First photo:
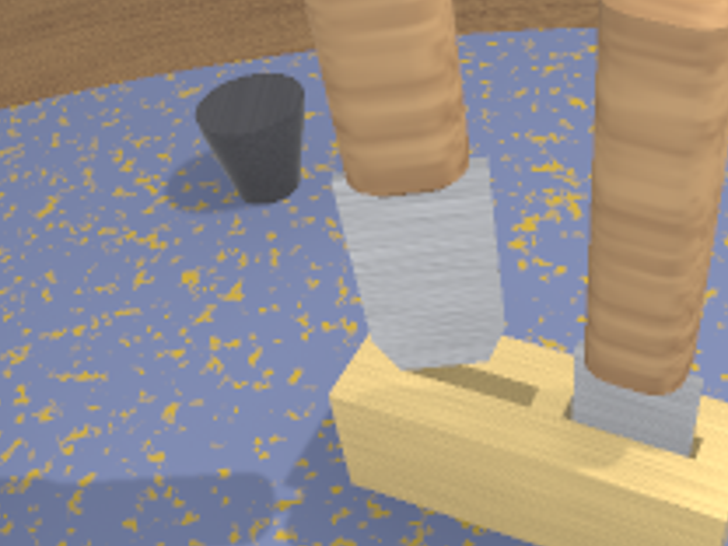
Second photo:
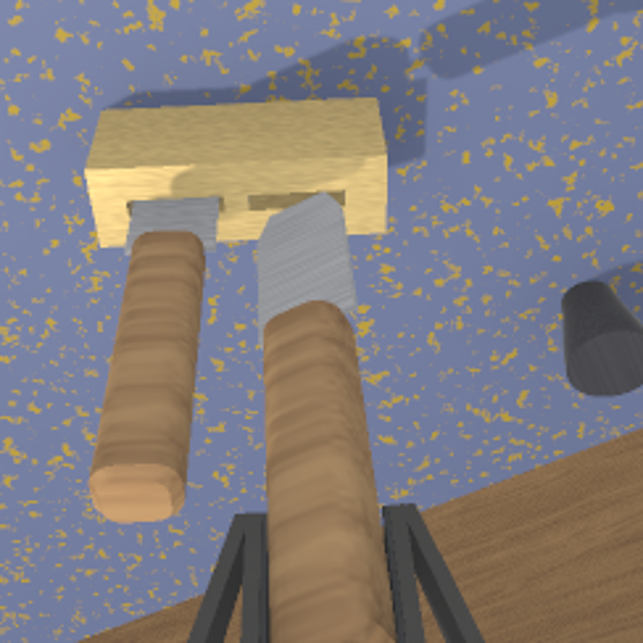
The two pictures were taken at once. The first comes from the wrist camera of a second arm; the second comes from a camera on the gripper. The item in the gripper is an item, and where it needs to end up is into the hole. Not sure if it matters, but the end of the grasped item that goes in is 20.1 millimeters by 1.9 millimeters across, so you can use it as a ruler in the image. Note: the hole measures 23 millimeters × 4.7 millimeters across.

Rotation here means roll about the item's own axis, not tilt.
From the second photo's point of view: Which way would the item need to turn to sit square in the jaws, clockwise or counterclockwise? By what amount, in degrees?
clockwise, 26°
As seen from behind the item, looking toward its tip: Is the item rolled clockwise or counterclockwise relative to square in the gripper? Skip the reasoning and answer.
counterclockwise
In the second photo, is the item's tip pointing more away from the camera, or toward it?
away
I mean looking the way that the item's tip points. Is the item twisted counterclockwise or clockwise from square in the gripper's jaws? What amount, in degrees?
counterclockwise, 26°
